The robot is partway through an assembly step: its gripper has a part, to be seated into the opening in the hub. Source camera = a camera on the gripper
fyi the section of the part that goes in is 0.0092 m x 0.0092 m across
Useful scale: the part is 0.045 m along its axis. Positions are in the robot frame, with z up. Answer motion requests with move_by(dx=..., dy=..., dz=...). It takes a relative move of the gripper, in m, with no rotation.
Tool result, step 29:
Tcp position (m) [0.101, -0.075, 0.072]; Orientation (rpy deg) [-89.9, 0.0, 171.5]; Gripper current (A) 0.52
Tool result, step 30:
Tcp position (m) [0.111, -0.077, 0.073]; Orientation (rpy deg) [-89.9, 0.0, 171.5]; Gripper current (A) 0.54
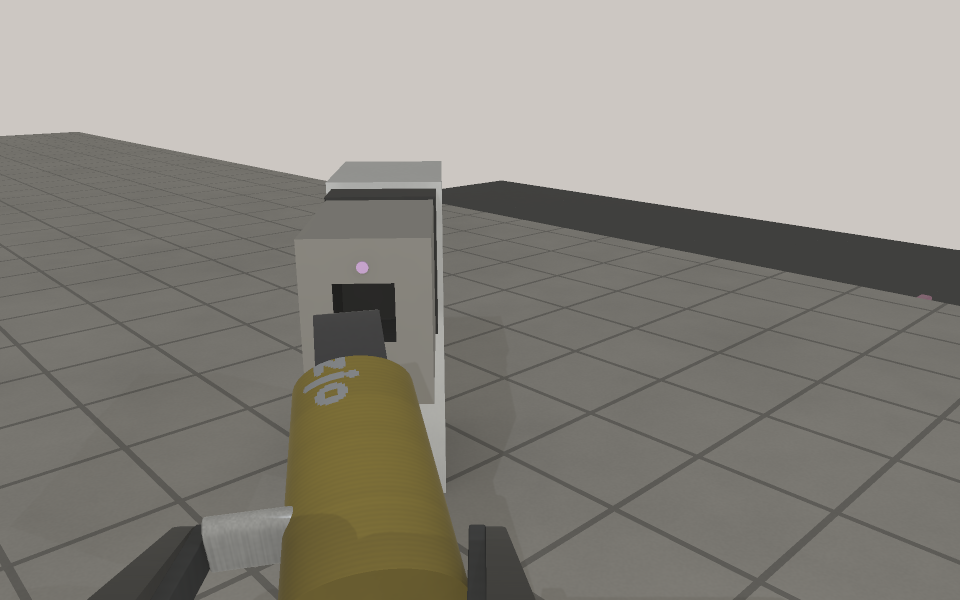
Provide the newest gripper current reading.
0.54 A

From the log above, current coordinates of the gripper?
[0.111, -0.077, 0.073]

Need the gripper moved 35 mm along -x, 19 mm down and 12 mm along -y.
move_by(dx=-0.035, dy=-0.012, dz=-0.019)

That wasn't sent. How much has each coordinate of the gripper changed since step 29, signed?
[0.010, -0.002, 0.001]
